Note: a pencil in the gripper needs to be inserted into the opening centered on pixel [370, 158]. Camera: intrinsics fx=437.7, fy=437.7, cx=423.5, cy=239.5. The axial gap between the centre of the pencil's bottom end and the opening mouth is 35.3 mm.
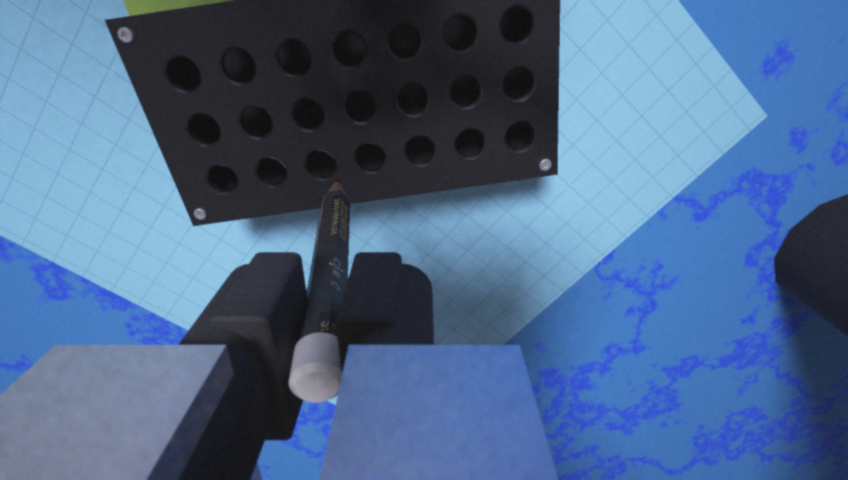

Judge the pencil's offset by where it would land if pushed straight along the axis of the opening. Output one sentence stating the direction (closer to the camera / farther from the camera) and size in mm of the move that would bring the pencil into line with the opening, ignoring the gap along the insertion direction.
Move it 1.1 mm farther from the camera.

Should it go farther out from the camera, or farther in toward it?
Farther out from the camera, 1.1 mm.

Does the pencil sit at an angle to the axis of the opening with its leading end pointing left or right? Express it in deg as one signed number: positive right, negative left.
-5

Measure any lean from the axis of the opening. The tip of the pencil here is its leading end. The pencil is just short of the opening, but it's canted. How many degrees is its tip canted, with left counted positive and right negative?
+5°
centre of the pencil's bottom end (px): (338, 180)
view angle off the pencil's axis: 22°
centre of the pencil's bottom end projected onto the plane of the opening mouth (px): (348, 149)
